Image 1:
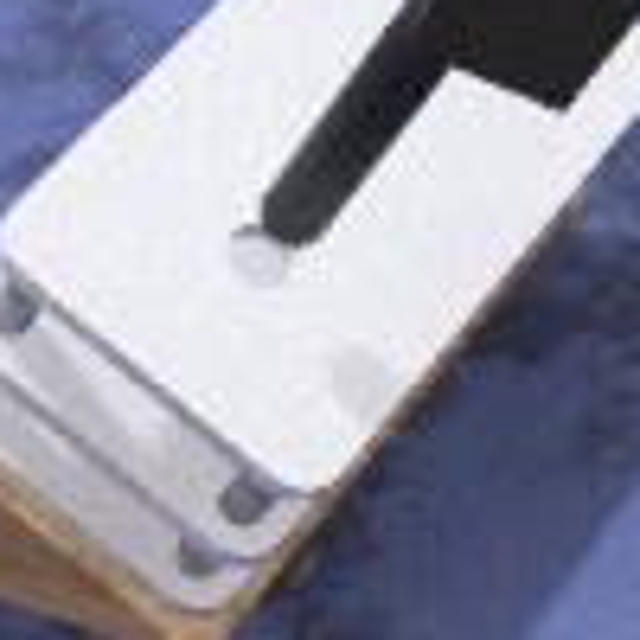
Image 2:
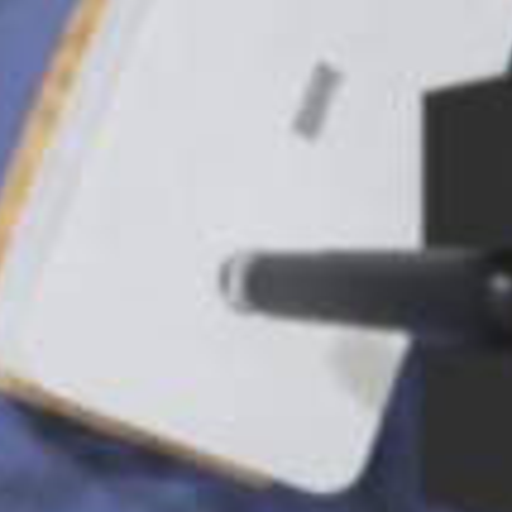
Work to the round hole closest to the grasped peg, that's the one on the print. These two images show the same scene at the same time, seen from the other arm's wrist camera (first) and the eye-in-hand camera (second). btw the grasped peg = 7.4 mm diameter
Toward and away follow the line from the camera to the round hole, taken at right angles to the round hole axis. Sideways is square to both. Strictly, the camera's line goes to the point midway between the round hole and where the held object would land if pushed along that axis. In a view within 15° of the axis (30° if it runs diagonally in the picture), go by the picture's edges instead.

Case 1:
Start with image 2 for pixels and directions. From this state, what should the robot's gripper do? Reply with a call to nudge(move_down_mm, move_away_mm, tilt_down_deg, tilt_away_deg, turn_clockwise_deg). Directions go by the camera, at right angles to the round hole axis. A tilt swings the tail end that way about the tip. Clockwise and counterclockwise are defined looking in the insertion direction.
nudge(-0.1, 0.0, 0, 0, 0)
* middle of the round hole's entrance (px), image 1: (262, 256)
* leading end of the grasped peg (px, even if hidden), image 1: (289, 220)
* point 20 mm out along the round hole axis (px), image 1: (334, 160)
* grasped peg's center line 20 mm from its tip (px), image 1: (364, 120)
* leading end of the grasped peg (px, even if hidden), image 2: (272, 284)
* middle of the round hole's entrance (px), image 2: (250, 282)
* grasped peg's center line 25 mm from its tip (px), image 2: (359, 289)
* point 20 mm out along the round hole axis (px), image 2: (311, 286)
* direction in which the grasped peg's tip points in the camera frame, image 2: [-0.42, 0.03, 0.91]
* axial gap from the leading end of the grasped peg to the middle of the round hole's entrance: 7.8 mm
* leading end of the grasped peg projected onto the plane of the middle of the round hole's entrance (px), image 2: (250, 282)
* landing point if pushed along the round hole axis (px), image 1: (261, 256)
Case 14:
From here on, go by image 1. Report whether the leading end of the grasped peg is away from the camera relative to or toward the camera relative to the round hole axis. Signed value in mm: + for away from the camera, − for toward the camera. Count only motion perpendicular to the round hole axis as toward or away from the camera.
-0.1
